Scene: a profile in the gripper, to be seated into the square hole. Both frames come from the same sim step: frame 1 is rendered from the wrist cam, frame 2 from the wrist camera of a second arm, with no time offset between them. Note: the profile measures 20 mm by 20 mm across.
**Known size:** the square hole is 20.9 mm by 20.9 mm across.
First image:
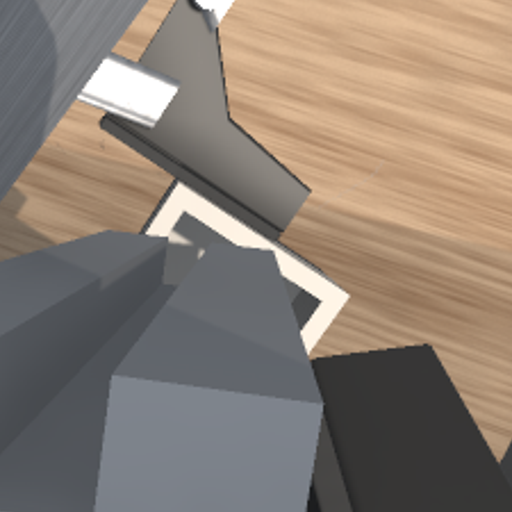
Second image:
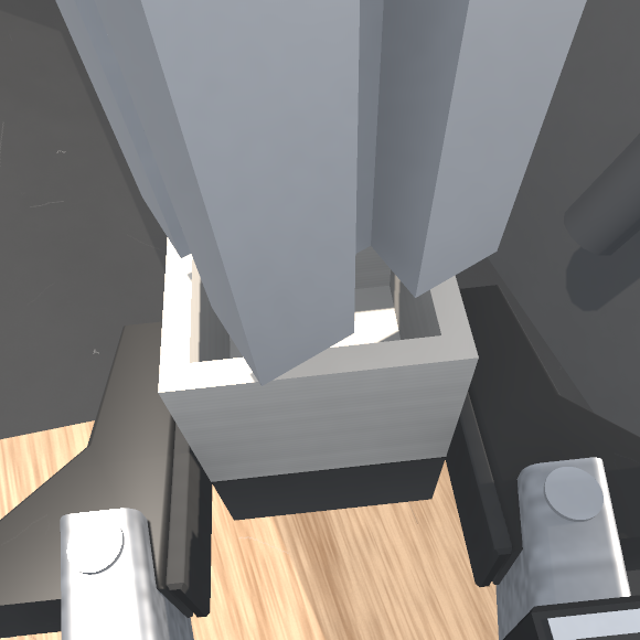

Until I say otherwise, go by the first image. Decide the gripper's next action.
Tilt the profile's back end 3.7° right and 2.2° down in the image, pivoting on its tip. Twist it 26.2° clockwise, as seen from its back end. Move the profile 4 mm right and 1 mm down in the image. Then guide it straight in.
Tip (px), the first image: (178, 322)
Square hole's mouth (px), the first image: (206, 324)
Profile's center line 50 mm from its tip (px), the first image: (143, 386)
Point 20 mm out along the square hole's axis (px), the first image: (211, 351)
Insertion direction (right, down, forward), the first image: [0.11, -0.24, 0.96]
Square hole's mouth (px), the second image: (304, 253)
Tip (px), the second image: (310, 222)
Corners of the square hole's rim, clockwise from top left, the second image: (194, 187), (398, 164), (441, 335), (189, 363)
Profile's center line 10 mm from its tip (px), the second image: (302, 120)
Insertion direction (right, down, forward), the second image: [0.06, 0.55, 0.83]
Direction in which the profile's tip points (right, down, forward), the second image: [0.06, 0.49, 0.87]
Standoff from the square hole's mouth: 8 mm
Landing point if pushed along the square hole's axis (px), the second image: (316, 285)
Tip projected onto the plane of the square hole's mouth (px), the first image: (178, 313)
